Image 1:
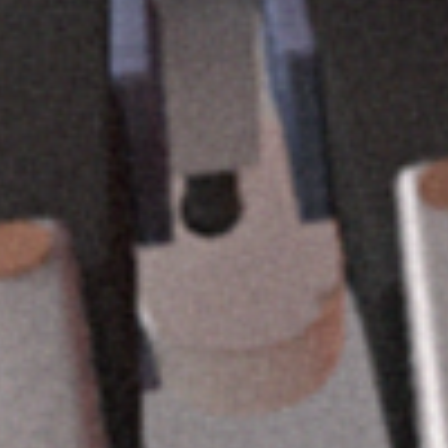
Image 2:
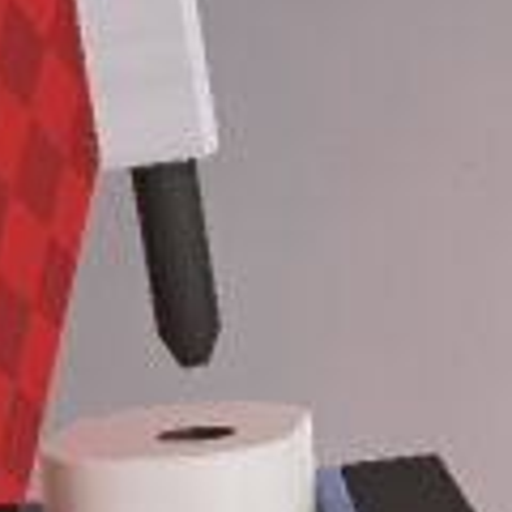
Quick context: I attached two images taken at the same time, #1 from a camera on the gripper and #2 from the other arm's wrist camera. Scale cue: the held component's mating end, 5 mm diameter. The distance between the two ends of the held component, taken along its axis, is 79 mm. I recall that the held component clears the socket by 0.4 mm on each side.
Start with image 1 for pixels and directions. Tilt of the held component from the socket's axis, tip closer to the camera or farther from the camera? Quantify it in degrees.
Closer, 3.1°

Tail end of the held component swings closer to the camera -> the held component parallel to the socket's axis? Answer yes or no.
Yes

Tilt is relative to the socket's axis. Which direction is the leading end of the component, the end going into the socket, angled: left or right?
left

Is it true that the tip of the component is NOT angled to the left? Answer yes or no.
no

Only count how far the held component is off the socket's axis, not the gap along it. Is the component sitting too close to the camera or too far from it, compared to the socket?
Too close

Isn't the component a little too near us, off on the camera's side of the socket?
Yes
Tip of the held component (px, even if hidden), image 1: (213, 219)
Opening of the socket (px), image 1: (211, 208)
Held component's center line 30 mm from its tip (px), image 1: (207, 53)
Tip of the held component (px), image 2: (194, 364)
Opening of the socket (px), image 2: (195, 434)
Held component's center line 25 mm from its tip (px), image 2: (143, 38)
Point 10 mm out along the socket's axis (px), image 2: (185, 304)
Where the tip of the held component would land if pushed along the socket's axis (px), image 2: (199, 426)
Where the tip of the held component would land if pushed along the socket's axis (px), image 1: (217, 239)

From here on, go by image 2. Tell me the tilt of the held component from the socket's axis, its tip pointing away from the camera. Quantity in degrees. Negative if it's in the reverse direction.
2.6

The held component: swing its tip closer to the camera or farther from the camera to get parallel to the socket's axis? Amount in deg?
Closer, 2.6°
